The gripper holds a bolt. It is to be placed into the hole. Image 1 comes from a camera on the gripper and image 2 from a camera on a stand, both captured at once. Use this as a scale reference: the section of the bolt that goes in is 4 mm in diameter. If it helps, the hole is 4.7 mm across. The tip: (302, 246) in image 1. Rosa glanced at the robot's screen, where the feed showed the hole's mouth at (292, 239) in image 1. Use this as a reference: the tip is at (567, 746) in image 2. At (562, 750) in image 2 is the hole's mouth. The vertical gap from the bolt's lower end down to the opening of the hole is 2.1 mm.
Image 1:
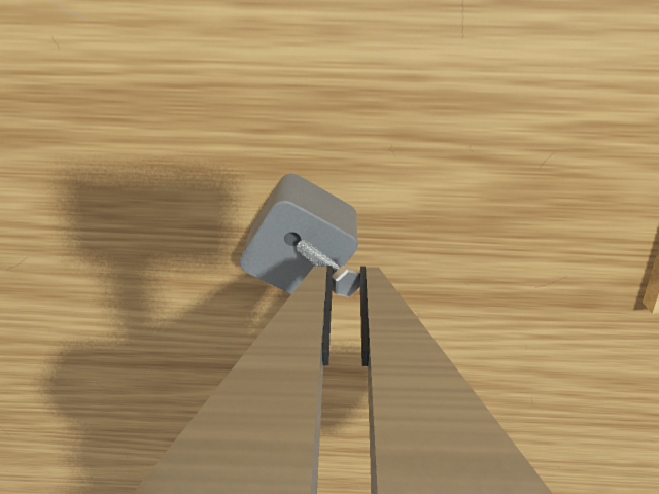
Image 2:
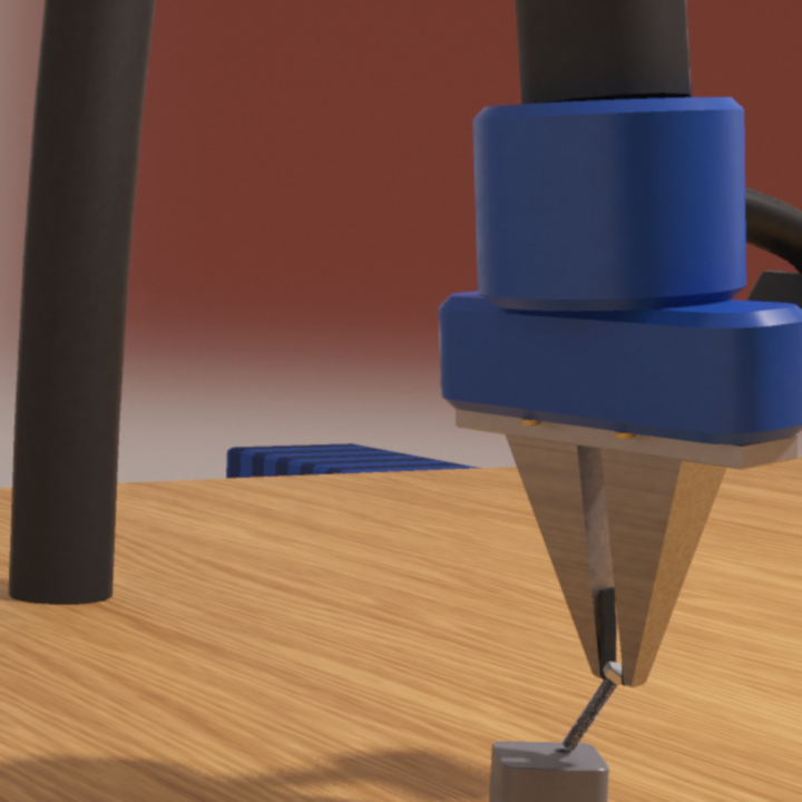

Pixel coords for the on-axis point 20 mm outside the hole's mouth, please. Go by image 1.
(283, 284)
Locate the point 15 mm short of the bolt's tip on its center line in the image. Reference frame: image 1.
(326, 266)
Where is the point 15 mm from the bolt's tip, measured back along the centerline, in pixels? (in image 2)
(597, 702)
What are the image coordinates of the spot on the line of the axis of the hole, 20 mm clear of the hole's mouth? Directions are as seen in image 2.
(566, 676)
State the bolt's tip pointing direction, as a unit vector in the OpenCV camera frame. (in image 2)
[-0.48, 0.82, 0.32]
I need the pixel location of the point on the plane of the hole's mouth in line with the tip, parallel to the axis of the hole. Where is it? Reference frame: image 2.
(567, 754)
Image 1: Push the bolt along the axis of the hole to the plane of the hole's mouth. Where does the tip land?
(303, 242)
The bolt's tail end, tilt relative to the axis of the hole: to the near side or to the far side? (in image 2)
Near side
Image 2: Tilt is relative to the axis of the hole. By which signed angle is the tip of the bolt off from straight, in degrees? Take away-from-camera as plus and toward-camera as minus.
+14°
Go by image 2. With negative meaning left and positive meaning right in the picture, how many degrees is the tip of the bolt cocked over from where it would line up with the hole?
-28°
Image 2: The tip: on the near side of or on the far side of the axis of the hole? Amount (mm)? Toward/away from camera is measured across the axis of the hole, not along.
2.9 mm to the near side
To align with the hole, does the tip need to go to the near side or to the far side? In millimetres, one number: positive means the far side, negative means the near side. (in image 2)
2.9
